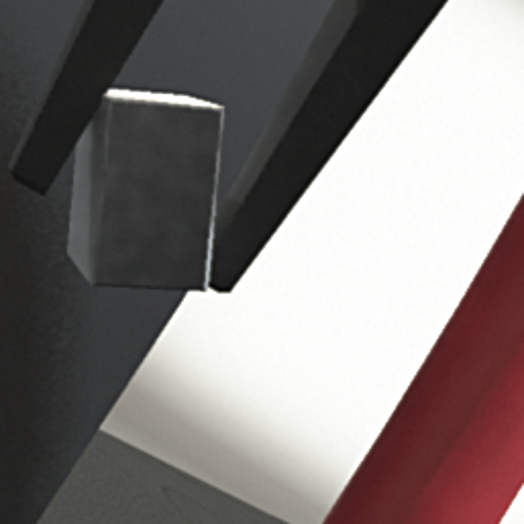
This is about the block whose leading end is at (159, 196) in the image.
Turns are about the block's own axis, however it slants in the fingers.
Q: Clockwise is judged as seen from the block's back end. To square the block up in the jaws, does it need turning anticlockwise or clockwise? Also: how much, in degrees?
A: anticlockwise, 25 degrees

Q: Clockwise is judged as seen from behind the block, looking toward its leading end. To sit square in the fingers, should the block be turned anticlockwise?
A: yes

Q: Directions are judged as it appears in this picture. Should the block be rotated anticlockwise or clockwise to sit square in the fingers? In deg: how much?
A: clockwise, 25 degrees
